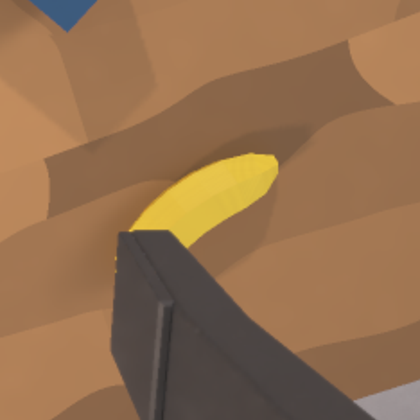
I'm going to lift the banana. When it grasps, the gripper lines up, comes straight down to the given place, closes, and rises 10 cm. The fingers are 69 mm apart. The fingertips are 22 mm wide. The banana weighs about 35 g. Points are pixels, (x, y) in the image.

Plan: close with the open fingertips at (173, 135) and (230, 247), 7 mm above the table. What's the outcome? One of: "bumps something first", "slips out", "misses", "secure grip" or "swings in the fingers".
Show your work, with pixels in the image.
Way in: clear.
The fingers overlap it by 17 mm from their tips.
Width at the pads: 29 mm
Once gripped, the pads press on it about 10° from head-on.
Weight: about 35 g
Center of mass: (188, 213), 11 mm horizontally from the middle of where it's gripped
The pads can hold that.
Answer: secure grip
